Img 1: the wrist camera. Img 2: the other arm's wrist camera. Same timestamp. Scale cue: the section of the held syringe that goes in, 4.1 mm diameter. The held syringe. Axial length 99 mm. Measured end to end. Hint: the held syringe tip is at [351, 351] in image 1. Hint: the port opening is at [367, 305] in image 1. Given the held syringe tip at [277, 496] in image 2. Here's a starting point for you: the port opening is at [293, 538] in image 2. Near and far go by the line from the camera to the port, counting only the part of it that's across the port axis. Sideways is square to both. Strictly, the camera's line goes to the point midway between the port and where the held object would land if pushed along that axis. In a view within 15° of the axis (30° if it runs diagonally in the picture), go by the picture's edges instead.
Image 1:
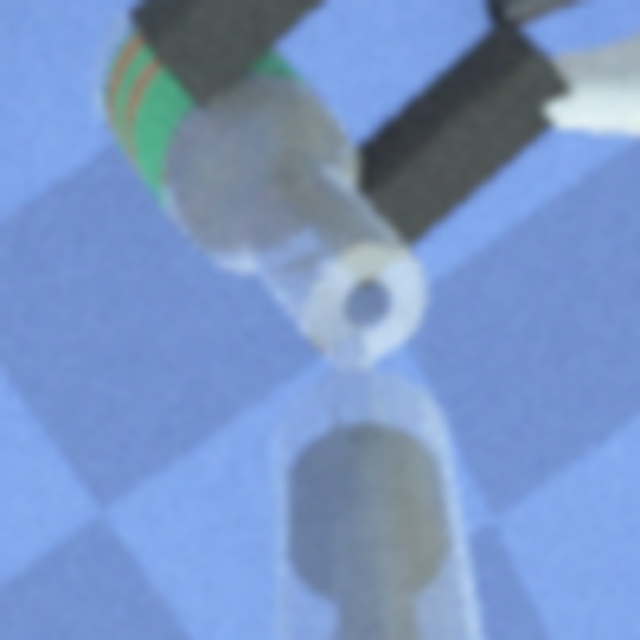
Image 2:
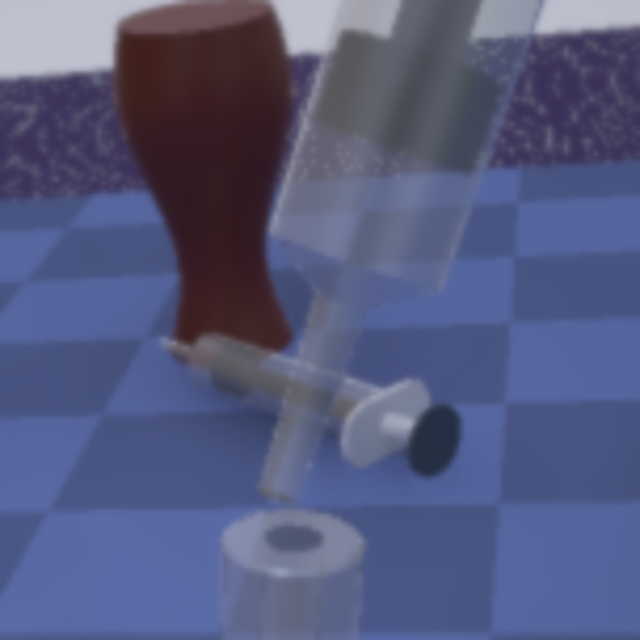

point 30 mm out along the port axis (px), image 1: [518, 488]
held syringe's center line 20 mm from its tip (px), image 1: [361, 457]
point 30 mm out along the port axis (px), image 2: [312, 126]
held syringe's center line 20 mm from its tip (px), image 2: [362, 241]
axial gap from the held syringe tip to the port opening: 2 mm
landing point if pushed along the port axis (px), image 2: [276, 518]
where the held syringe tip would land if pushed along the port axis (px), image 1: [343, 341]

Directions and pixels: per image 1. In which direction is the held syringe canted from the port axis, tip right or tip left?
right

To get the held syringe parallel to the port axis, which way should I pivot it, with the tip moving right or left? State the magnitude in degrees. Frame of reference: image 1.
13 degrees left

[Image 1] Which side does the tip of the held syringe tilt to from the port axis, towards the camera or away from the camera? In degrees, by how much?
17 degrees away

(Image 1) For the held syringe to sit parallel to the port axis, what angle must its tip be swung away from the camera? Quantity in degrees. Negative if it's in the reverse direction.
-17

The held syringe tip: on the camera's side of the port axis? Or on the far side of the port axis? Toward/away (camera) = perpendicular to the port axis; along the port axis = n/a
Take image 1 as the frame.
far side

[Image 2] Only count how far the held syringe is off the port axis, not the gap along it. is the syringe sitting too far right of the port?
no

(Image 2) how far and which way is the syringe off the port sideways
1 mm left
